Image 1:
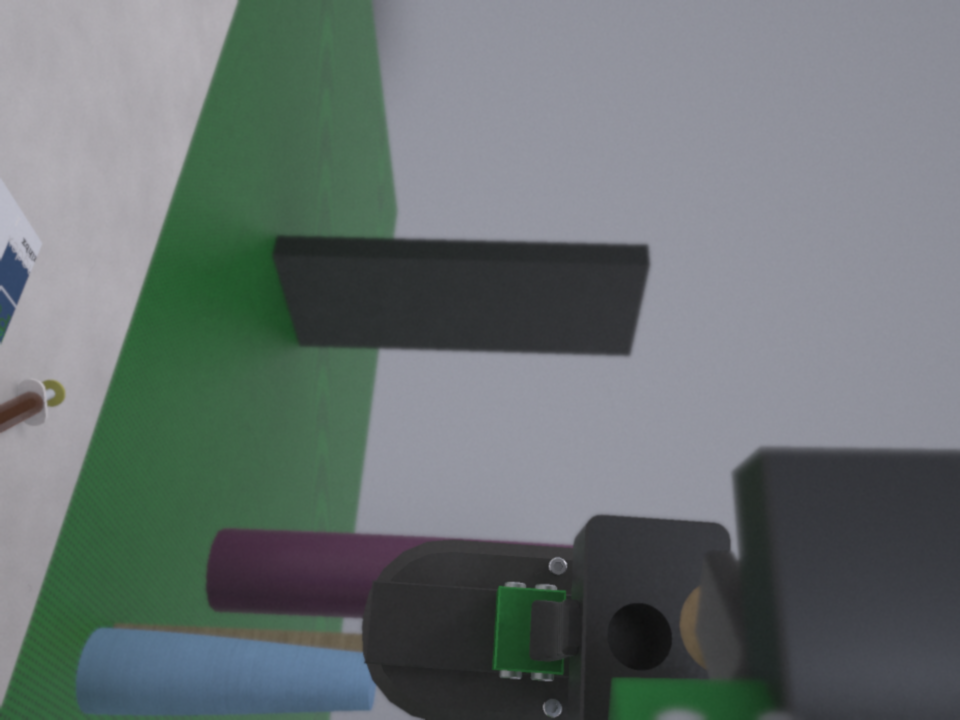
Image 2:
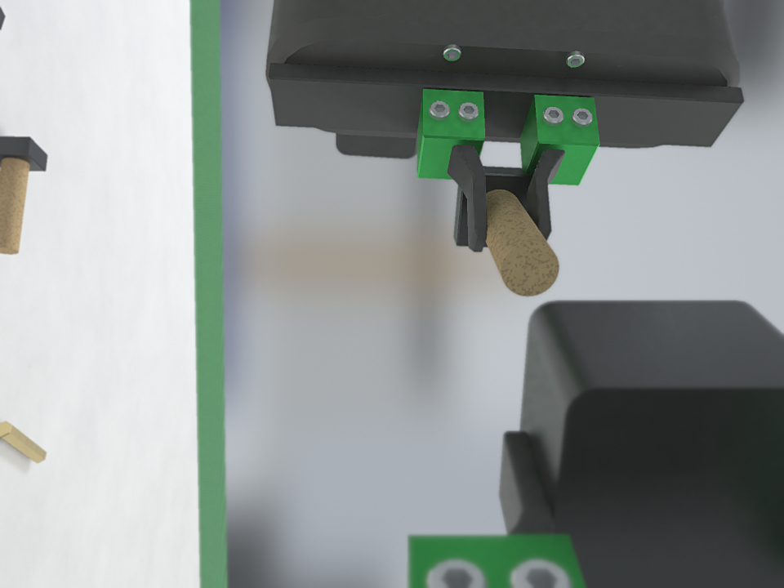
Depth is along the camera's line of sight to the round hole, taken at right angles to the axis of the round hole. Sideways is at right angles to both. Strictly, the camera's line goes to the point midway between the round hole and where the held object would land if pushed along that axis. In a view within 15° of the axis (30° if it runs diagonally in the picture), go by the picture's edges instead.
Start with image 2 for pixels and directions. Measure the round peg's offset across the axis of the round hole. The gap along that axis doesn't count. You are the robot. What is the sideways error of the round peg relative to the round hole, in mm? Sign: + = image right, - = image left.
+1 mm
